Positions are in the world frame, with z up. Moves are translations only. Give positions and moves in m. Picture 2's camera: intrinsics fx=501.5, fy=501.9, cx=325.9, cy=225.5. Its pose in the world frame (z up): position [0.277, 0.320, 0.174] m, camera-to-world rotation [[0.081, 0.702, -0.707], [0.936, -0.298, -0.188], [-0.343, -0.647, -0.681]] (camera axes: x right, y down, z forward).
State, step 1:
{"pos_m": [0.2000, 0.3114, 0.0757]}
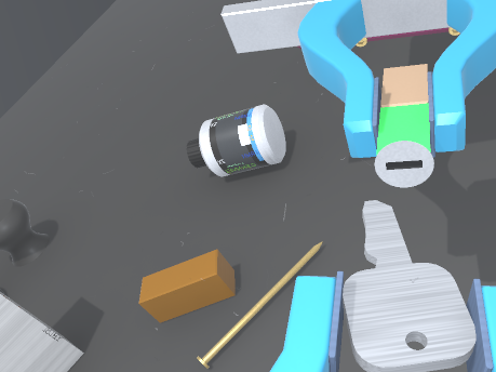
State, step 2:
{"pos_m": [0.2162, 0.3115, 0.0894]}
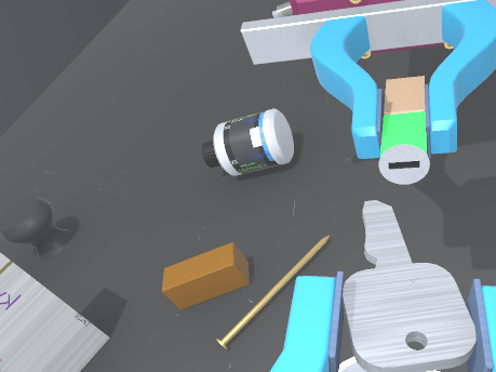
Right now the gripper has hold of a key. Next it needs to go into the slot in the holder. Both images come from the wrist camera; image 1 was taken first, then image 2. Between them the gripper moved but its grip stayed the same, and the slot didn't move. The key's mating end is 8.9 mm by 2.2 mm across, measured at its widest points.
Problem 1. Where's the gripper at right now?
[0.2162, 0.3115, 0.0894]

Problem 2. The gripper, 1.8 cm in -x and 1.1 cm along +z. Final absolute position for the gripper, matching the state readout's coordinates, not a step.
[0.1982, 0.3115, 0.1004]
